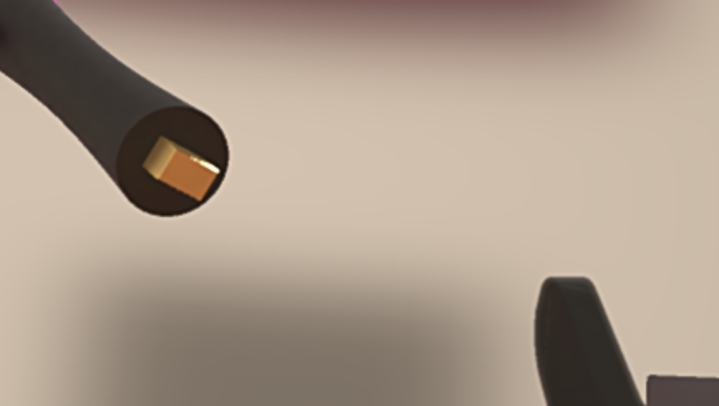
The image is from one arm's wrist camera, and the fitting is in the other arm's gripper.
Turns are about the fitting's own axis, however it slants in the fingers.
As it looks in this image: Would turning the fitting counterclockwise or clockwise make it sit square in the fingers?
counterclockwise
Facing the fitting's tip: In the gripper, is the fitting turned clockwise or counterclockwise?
clockwise
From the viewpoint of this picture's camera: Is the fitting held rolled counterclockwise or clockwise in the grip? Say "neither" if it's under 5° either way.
clockwise
